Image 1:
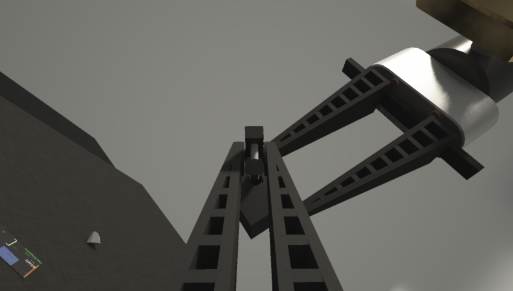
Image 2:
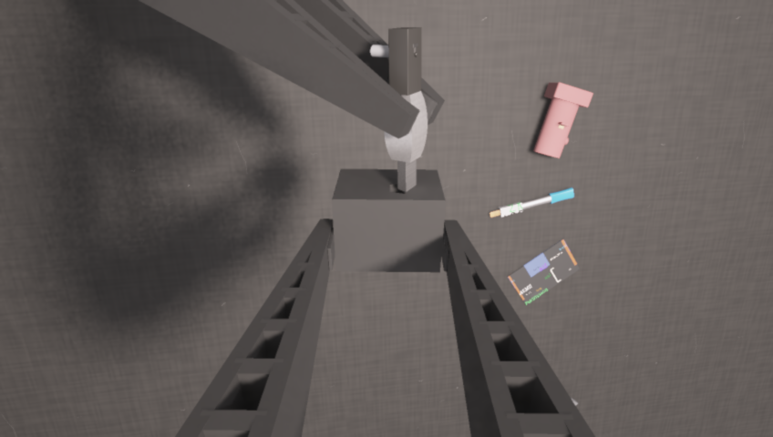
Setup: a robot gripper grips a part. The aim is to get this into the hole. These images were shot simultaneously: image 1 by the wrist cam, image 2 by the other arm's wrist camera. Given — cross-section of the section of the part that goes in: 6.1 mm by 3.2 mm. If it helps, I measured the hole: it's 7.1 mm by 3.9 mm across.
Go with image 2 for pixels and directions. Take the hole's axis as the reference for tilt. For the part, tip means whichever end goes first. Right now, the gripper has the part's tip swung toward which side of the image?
Right
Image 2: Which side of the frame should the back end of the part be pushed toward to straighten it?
Right
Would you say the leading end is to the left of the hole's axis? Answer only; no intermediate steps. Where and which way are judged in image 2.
No
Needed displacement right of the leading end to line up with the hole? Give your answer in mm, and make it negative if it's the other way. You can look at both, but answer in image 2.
-2.7
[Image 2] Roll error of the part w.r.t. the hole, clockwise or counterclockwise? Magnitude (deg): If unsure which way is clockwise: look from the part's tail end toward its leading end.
Clockwise, 31°
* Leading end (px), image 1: [254, 176]
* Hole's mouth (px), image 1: [257, 180]
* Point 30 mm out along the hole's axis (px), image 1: [257, 150]
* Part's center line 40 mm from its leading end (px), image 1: [254, 135]
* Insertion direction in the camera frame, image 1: [-0.01, 0.54, 0.84]
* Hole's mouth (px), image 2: [397, 188]
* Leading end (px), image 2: [406, 187]
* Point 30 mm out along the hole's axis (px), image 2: [399, 81]
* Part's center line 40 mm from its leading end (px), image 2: [405, 39]
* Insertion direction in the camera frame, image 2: [-0.01, 0.88, 0.47]
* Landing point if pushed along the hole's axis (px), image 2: [406, 188]
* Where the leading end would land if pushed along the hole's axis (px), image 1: [254, 177]
